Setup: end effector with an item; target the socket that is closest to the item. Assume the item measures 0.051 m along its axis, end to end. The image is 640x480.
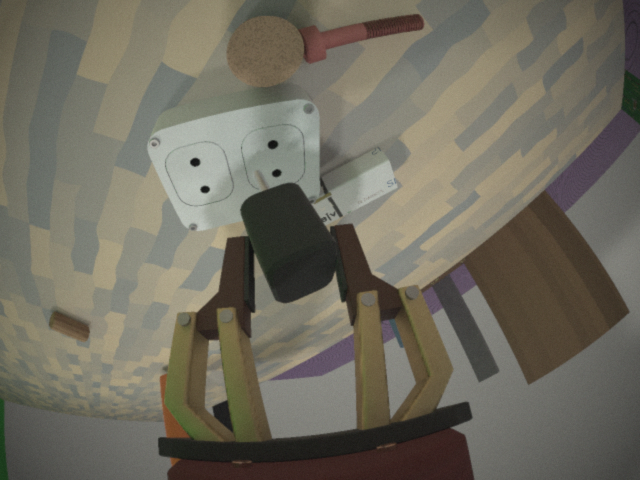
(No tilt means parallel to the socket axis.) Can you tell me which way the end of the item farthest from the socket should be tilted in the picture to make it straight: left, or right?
Left

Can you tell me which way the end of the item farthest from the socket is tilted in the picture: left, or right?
Right

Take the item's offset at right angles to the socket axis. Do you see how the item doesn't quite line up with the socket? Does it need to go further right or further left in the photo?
It needs to go further right.

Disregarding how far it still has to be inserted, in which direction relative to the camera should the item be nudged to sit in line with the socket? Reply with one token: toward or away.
away

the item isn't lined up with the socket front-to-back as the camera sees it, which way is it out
forward, toward the camera

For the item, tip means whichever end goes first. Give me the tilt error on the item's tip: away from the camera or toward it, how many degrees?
Toward the camera, 4.1°

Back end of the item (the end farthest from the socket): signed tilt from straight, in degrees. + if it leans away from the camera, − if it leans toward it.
4.1°
